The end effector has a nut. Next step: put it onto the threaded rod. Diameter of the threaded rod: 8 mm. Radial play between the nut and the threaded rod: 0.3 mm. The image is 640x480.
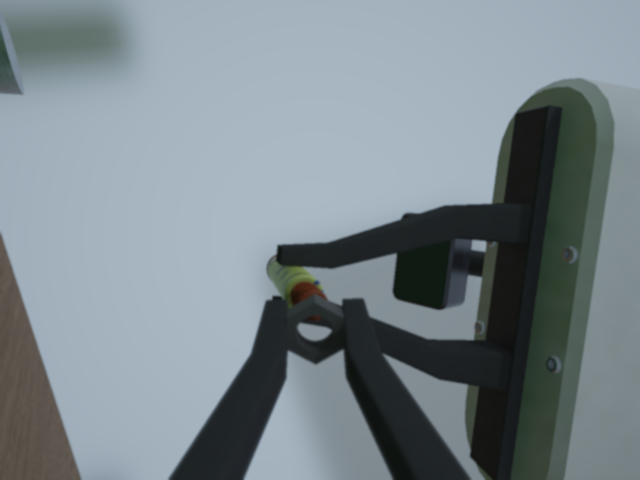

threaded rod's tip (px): [314, 306]
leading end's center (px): [315, 323]
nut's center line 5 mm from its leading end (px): [315, 331]
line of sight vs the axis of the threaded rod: 18 degrees
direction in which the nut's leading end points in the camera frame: [-0.01, -0.19, 0.98]
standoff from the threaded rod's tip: 2.7 mm
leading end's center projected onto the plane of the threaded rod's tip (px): [312, 320]
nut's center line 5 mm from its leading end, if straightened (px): [319, 329]
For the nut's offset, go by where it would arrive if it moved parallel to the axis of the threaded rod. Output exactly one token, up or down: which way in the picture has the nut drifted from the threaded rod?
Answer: down
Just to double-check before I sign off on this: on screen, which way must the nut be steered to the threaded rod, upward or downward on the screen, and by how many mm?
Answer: Upward, 3.4 mm
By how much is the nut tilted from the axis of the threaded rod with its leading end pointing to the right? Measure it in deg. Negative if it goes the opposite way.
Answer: 12
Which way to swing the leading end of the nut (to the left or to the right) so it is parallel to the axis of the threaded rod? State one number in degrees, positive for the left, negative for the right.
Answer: 12
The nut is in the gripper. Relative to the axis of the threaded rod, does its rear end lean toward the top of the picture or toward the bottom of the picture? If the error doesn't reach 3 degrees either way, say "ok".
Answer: down
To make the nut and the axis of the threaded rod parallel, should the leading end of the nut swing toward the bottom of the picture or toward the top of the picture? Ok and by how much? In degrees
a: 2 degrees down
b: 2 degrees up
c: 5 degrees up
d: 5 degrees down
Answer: d
